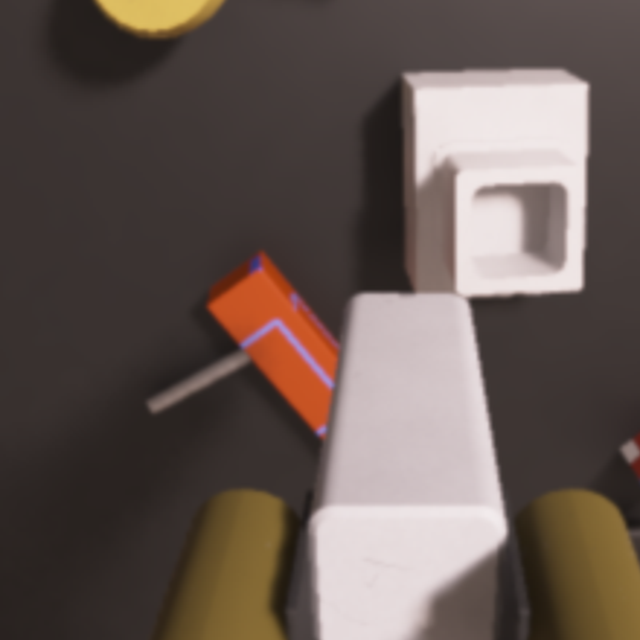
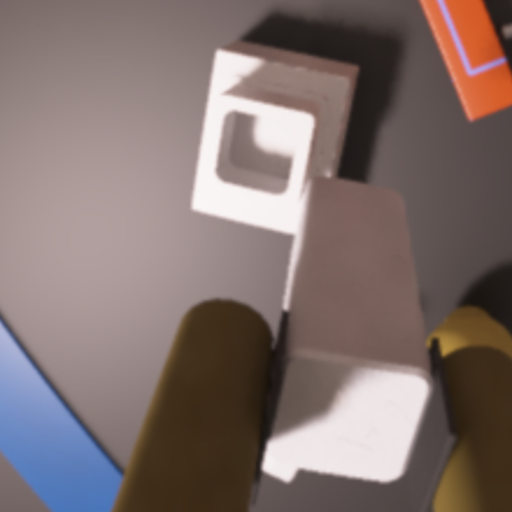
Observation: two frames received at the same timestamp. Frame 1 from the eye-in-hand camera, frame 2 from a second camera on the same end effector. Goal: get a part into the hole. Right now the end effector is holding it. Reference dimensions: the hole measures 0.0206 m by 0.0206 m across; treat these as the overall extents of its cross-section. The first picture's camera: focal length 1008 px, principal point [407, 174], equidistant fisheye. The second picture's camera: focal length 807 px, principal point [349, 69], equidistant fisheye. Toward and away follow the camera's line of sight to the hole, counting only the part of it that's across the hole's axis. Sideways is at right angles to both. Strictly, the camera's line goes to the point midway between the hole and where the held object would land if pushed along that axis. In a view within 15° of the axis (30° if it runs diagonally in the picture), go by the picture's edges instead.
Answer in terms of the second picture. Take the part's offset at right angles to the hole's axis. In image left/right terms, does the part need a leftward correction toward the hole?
Yes

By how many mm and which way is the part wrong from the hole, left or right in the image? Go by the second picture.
26.3 mm right

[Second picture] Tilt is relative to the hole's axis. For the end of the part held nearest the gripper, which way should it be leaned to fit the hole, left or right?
left
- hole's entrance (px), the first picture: [520, 230]
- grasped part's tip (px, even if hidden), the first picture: [407, 350]
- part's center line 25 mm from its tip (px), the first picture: [407, 419]
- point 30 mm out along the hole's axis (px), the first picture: [558, 281]
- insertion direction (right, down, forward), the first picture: [-0.12, -0.25, 0.96]
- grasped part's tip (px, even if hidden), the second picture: [347, 225]
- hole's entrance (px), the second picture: [255, 153]
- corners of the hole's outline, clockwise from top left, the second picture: [224, 107], [300, 124], [286, 198], [212, 180]
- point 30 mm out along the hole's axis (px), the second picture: [226, 187]
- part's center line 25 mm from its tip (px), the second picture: [347, 282]
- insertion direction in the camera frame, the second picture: [0.11, -0.16, 0.98]
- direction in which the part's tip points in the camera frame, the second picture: [0.00, -0.22, 0.98]
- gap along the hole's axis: 46.0 mm
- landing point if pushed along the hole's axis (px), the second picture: [367, 164]
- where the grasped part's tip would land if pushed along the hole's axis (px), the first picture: [379, 257]
